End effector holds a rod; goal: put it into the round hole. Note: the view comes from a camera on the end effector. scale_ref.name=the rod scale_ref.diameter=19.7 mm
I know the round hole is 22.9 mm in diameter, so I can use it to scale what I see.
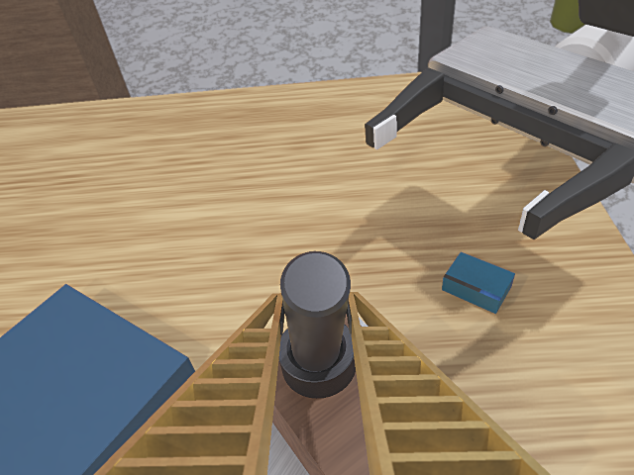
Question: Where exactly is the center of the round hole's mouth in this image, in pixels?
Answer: [316, 346]
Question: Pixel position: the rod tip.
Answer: [315, 348]
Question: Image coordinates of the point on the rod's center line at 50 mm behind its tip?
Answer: [315, 310]
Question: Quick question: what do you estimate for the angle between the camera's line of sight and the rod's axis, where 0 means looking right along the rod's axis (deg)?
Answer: 13.6 deg
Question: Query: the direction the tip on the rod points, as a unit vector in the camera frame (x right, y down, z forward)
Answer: [0.00, 0.44, 0.90]
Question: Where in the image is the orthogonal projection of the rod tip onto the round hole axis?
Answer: [315, 340]
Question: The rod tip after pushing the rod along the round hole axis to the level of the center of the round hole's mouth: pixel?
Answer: [316, 353]
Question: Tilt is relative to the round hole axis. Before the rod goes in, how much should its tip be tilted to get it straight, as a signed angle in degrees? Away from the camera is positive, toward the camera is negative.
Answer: -19.8°
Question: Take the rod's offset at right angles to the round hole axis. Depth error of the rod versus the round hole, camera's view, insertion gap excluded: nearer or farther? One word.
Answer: nearer
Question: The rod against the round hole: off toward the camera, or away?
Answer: toward the camera
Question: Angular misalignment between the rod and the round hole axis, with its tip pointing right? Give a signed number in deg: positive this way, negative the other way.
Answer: -2.2
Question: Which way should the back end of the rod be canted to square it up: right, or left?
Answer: It should be canted left.
